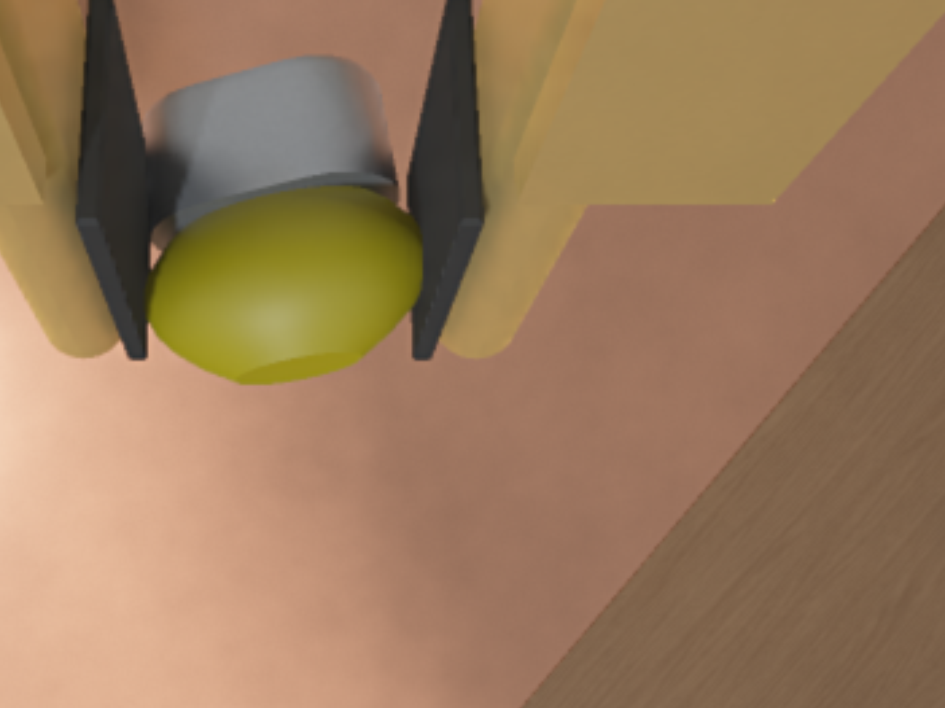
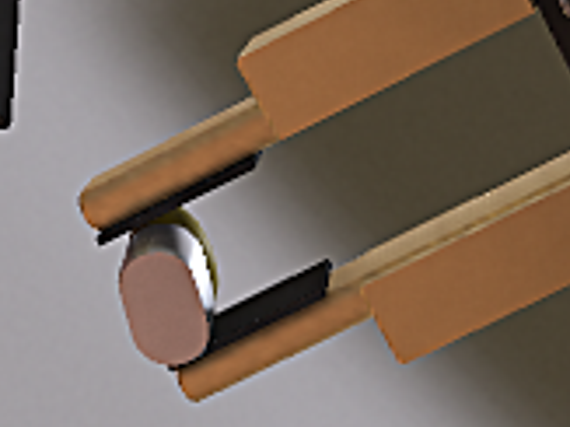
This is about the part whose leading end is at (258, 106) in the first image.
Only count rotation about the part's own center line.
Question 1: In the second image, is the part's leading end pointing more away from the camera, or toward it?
toward
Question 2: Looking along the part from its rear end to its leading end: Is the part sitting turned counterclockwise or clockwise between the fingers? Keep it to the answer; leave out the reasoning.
counterclockwise
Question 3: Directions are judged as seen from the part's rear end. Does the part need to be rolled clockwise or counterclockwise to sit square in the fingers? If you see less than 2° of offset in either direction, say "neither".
clockwise
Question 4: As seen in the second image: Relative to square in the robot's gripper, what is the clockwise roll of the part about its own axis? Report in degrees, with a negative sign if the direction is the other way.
16
